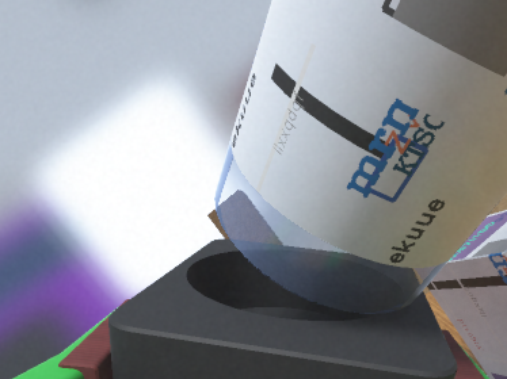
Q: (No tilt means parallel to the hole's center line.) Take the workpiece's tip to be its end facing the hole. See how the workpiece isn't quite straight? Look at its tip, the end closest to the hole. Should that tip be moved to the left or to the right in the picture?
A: Right

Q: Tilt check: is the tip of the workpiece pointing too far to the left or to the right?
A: left

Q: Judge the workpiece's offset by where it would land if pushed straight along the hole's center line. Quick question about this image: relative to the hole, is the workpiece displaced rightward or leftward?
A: It's displaced rightward.

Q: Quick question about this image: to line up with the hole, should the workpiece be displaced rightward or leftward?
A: It should be displaced leftward.

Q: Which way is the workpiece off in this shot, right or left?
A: It's off to the right.

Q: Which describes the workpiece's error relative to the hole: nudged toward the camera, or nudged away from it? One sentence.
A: It's nudged toward the camera.

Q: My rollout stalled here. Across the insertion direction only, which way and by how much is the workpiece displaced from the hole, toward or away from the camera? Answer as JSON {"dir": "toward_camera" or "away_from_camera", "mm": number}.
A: {"dir": "toward_camera", "mm": 4.8}

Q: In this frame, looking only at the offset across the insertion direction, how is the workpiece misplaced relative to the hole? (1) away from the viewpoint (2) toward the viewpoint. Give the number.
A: 2

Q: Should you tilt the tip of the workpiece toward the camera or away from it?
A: toward

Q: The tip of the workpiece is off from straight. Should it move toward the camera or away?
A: toward
